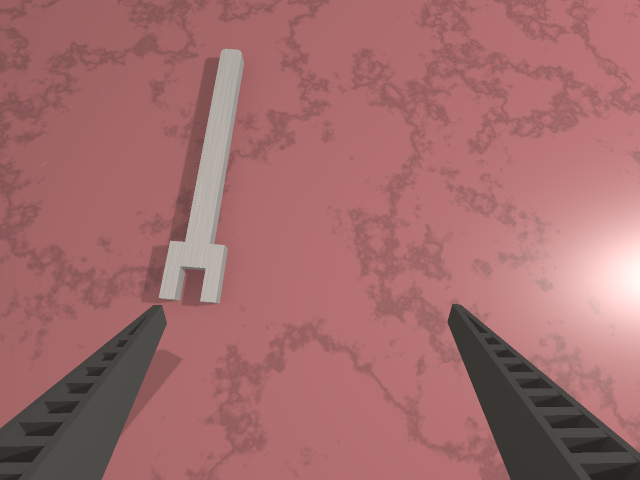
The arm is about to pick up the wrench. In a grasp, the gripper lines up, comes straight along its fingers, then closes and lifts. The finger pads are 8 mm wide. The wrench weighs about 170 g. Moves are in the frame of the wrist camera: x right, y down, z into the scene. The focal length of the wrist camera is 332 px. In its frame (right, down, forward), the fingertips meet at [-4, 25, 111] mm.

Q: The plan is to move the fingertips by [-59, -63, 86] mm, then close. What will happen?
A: It's held firmly, and lifts cleanly.
